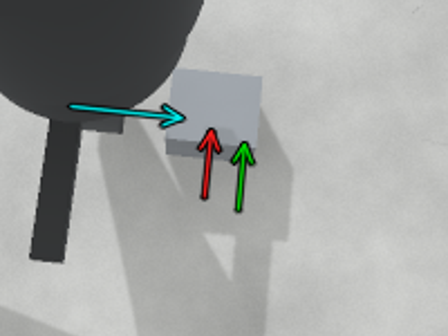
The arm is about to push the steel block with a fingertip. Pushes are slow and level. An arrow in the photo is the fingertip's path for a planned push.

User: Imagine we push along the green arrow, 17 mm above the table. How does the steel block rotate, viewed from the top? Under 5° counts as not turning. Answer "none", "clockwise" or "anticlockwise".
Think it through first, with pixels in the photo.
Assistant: The push goes from (238, 209) to (244, 144).
In the photo, it goes mostly up.
The center of mass is at (212, 117).
The push's line passes right of the center of mass.
Pushing up, right of the center of mass, turns it counterclockwise.
Answer: anticlockwise
